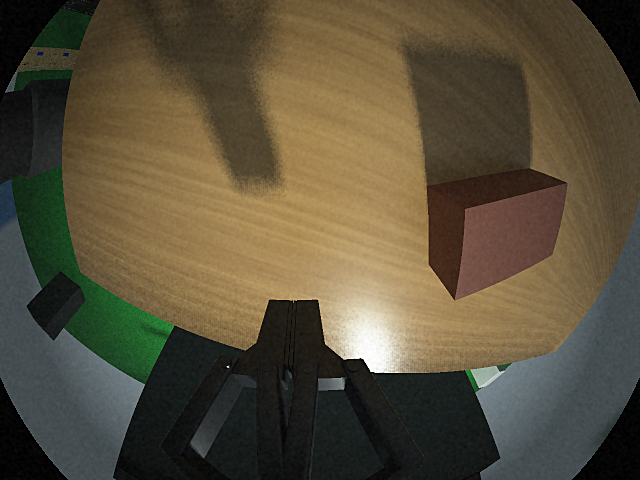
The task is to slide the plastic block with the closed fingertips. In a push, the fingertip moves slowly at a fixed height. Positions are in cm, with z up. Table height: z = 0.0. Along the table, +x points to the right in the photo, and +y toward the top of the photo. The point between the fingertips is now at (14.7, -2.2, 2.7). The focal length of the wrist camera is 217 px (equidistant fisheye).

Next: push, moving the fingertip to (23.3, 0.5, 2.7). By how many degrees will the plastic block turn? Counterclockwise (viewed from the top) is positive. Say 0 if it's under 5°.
0

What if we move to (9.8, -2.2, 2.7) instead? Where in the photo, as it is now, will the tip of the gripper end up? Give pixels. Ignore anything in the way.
(198, 304)

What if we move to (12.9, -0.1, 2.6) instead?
(246, 270)

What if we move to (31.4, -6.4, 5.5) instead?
(530, 346)

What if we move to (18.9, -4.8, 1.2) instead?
(371, 320)
